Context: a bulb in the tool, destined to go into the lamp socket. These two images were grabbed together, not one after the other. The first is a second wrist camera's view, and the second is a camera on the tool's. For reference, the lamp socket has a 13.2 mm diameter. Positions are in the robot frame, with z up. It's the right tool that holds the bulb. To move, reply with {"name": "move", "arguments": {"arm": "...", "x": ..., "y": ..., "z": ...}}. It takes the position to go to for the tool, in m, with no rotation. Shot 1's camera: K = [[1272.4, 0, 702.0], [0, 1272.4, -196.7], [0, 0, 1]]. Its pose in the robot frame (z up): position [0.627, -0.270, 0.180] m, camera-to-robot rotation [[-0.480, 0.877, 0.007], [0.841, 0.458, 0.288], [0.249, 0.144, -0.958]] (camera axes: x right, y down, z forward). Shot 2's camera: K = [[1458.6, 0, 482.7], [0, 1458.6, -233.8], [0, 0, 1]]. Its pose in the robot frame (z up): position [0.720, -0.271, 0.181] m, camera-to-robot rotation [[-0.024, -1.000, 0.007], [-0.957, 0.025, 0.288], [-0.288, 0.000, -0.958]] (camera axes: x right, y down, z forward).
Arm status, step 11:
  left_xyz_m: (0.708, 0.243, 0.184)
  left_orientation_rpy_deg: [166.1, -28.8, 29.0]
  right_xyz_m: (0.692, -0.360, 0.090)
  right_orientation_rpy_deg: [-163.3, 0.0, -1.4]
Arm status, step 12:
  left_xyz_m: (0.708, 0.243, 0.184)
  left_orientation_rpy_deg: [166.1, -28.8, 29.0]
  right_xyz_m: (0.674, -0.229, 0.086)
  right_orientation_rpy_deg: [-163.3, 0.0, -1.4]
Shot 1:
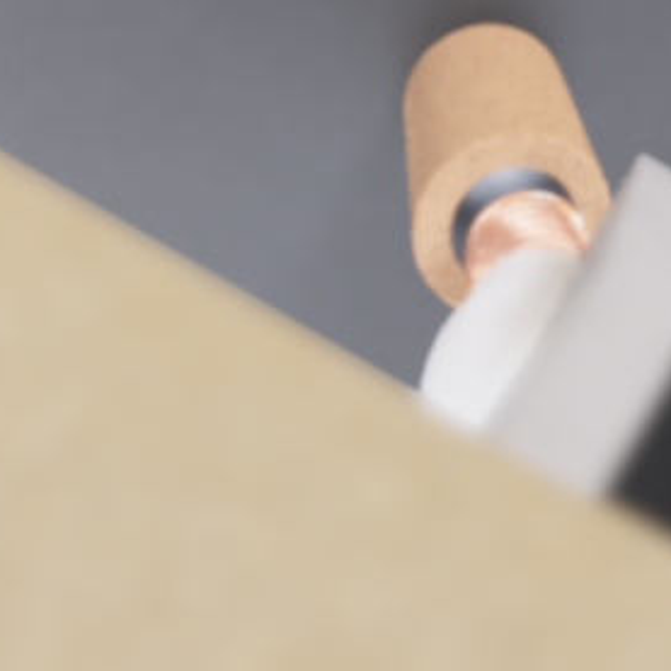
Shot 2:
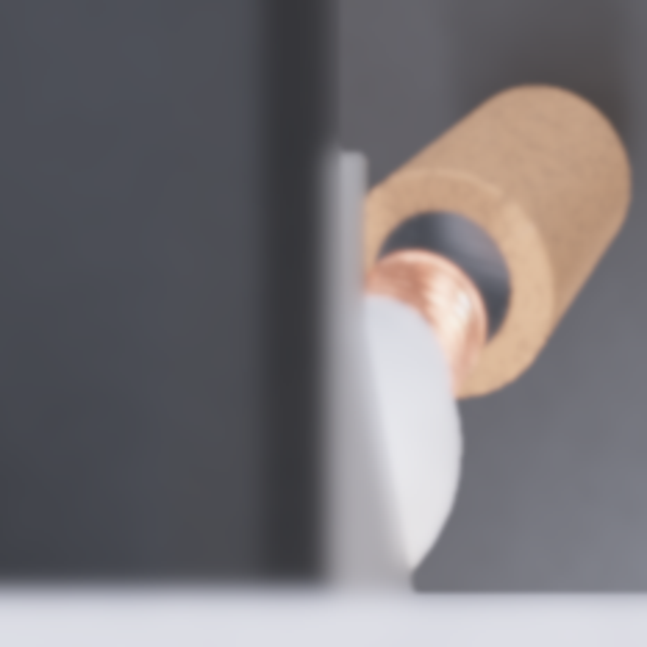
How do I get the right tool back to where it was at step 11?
{"name": "move", "arguments": {"arm": "right", "x": 0.692, "y": -0.360, "z": 0.090}}
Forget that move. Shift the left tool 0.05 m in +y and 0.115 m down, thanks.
{"name": "move", "arguments": {"arm": "left", "x": 0.708, "y": 0.293, "z": 0.069}}
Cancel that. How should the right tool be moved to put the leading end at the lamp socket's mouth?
{"name": "move", "arguments": {"arm": "right", "x": 0.675, "y": -0.229, "z": 0.080}}
